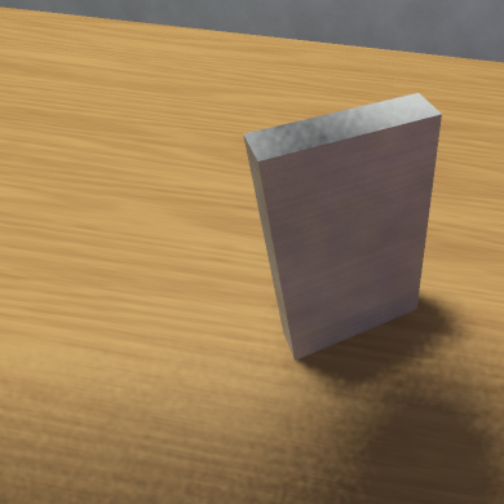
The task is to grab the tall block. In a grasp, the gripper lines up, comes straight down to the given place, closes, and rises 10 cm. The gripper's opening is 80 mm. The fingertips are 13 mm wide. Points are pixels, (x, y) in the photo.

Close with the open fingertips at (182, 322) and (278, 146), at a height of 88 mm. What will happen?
A finger catches its edge, and pushes it aside.
